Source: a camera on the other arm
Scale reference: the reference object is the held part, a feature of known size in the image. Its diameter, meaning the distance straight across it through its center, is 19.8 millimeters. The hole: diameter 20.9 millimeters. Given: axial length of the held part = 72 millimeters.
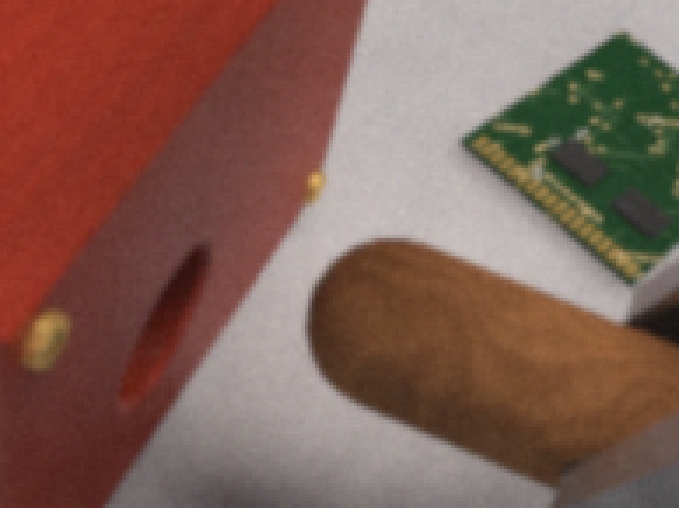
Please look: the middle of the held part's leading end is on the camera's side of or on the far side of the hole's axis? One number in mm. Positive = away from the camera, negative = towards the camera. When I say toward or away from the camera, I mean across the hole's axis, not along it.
-4
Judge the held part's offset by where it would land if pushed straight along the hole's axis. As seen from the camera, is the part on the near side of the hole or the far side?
near
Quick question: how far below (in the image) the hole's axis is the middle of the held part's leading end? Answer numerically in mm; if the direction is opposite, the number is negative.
-11
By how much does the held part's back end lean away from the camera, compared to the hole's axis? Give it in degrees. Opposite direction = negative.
-5
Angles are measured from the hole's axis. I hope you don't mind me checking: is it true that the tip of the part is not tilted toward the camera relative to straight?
Yes
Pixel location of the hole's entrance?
x=167, y=326
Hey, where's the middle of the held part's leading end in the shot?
x=314, y=293
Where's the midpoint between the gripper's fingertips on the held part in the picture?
x=630, y=443
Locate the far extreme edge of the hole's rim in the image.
x=184, y=332
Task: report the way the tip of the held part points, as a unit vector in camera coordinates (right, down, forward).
[-0.86, -0.38, 0.35]
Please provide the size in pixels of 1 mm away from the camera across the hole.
1.8
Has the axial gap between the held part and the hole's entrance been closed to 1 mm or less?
No
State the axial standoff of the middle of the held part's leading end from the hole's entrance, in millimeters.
14 mm
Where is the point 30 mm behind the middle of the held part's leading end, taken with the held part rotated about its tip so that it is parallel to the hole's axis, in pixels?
x=550, y=410
